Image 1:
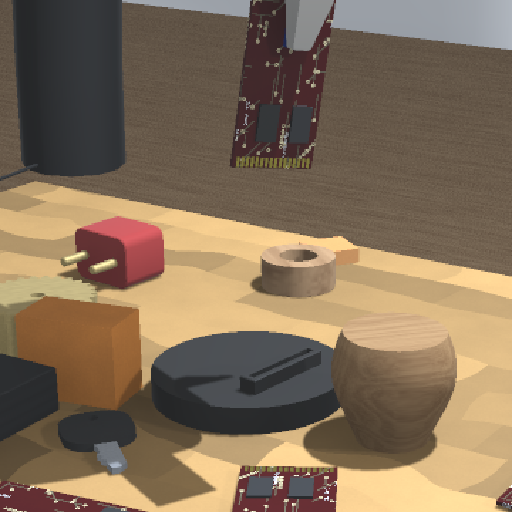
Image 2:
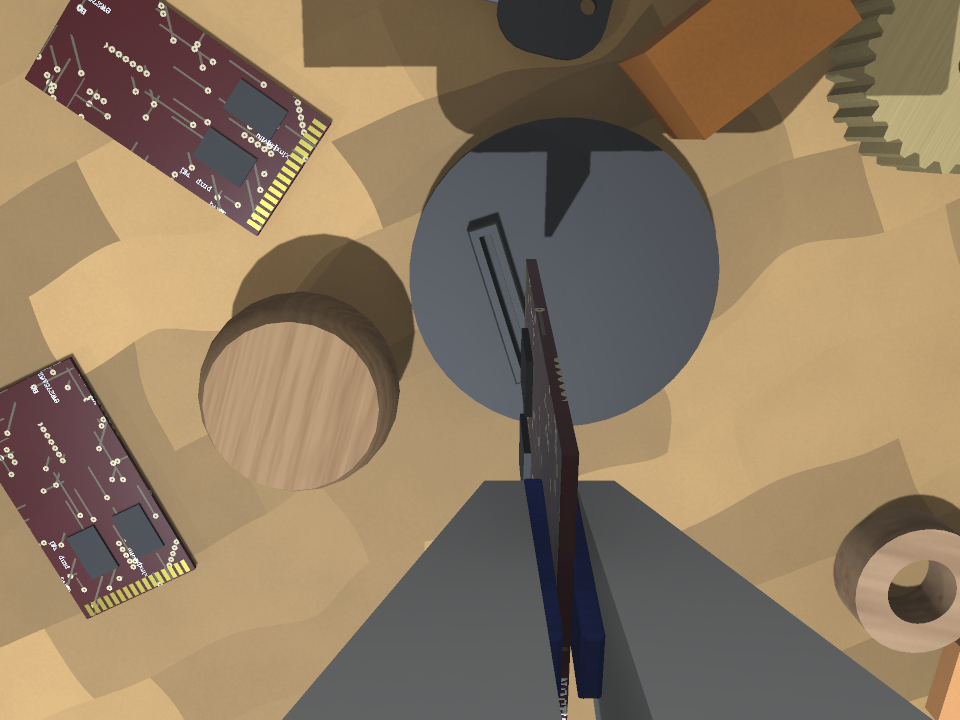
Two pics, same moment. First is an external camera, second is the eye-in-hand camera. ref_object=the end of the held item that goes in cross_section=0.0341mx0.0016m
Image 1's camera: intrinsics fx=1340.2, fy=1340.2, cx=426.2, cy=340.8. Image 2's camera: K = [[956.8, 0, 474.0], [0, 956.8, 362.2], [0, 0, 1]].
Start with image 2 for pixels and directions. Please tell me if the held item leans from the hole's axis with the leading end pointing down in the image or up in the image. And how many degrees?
up, 8°

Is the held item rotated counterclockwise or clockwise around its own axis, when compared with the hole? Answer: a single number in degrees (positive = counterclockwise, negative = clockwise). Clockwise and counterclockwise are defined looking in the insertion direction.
-18

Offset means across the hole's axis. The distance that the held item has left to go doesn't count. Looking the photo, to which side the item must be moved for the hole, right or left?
Right

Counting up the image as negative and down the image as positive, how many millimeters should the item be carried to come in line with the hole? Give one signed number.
+4.8 mm
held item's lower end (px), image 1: [271, 168]
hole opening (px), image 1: [281, 362]
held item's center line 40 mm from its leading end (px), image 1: [286, 58]
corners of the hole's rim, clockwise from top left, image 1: [248, 375], [307, 348], [313, 350], [254, 377]
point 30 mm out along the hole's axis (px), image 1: [281, 290]
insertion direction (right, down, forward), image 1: [-0.04, 0.93, 0.38]
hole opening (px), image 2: [506, 305]
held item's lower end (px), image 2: [528, 360]
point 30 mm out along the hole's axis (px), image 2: [515, 329]
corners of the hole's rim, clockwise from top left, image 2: [478, 237], [490, 233], [533, 370], [522, 373]
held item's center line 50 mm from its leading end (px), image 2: [551, 522]
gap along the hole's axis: 78.8 mm
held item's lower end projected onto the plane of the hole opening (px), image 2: [501, 285]
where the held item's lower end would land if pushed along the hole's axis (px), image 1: [272, 366]
